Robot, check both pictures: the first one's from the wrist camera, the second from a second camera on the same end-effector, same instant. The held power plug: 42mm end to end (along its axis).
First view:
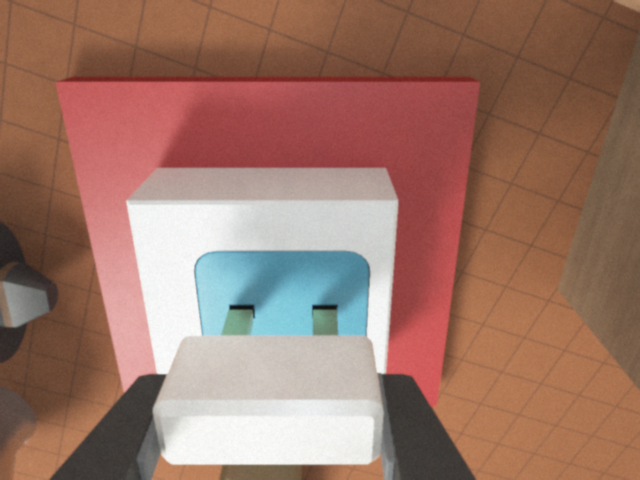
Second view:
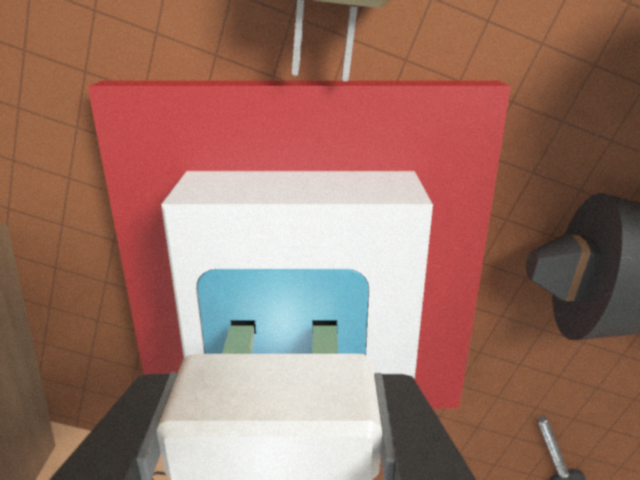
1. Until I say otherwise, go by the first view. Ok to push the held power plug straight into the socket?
Yes. It's lined up and straight, so guide it straight in.
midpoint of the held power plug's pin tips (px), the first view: [283, 315]
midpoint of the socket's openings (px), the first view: [283, 311]
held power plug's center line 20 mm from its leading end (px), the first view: [277, 365]
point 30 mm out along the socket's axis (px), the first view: [274, 391]
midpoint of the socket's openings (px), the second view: [284, 327]
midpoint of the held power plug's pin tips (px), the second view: [283, 331]
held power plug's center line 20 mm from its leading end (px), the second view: [278, 383]
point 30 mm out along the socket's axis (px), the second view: [275, 409]
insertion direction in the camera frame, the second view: [0.00, -0.44, 0.90]
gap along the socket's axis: 1.8 mm
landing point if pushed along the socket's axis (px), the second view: [284, 327]
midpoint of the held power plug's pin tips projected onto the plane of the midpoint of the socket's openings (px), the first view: [283, 311]
